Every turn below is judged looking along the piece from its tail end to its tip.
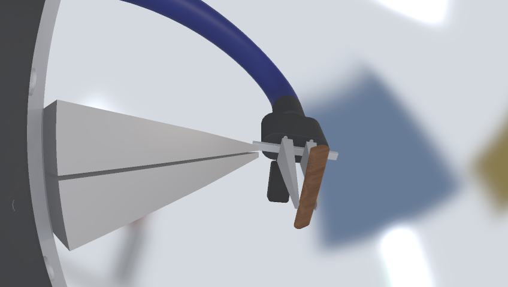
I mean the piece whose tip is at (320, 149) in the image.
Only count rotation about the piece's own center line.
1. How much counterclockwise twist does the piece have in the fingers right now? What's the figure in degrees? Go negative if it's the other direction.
-27.9
